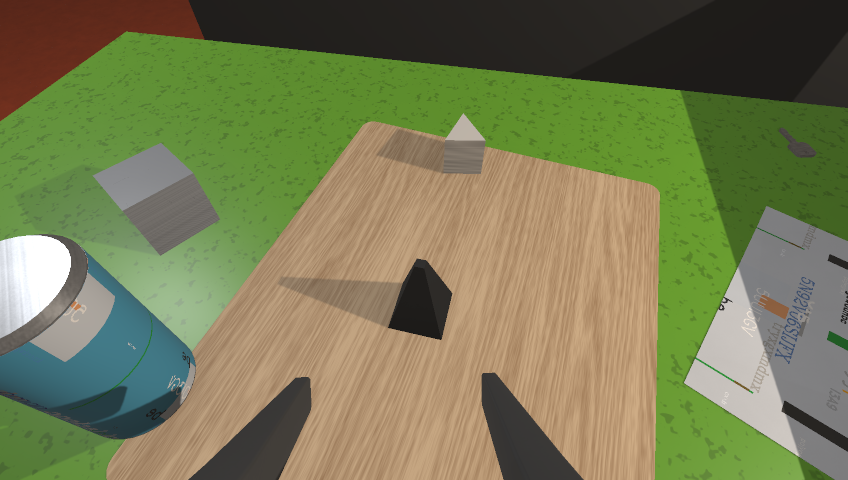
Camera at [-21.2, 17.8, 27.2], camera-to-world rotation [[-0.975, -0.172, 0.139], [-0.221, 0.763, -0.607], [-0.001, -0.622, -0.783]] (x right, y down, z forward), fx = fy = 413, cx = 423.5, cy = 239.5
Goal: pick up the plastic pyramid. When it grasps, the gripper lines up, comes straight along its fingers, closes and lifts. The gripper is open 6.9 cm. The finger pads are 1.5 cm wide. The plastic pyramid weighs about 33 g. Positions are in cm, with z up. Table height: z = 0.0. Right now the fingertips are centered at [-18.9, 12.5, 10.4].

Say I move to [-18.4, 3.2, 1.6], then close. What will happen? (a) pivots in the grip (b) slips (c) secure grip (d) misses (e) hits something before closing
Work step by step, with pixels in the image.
Open fingertips: [382, 302] and [479, 300]
Their height above the table: 1.6 cm
Way in: clear.
The fingers overlap it by 2.1 cm from their tips.
Width at the pads: 3.3 cm
Once gripped, the pads press on it about 20° from head-on.
Weight: about 33 g
Center of mass: [421, 297]
The pads can hold that.
Answer: c
